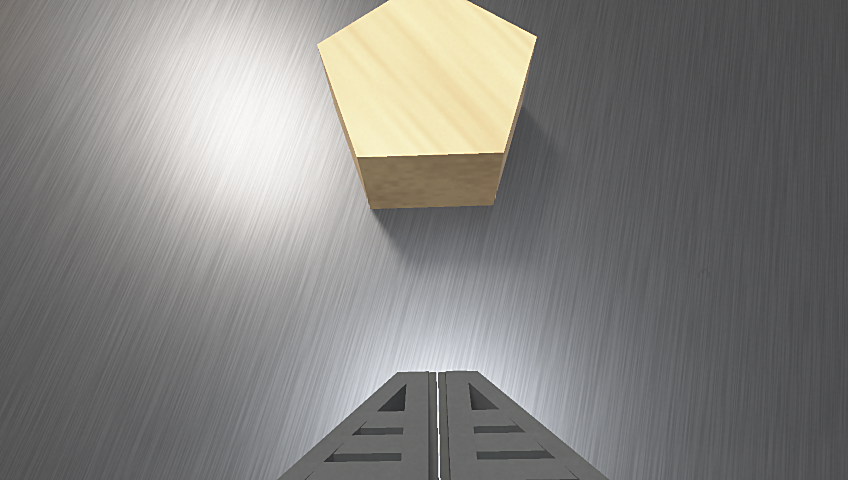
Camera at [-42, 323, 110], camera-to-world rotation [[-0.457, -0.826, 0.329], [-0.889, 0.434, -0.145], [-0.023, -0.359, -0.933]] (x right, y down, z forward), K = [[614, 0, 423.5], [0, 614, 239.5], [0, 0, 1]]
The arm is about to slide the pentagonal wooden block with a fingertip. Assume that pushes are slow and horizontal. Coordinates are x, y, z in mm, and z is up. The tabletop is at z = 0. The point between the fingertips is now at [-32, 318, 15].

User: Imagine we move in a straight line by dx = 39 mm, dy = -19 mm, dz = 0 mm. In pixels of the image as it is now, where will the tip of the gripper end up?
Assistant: [430, 140]

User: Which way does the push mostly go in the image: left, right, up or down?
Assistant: up

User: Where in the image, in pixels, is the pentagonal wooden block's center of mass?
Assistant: [428, 104]

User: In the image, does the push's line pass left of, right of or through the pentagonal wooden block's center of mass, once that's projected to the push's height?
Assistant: Through it

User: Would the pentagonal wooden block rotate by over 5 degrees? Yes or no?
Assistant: No

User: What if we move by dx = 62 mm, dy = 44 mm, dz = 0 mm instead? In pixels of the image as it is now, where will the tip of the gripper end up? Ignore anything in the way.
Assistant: [44, 191]

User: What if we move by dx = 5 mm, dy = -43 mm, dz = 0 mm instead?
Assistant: [656, 242]

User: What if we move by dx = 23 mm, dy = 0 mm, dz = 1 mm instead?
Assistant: [370, 263]
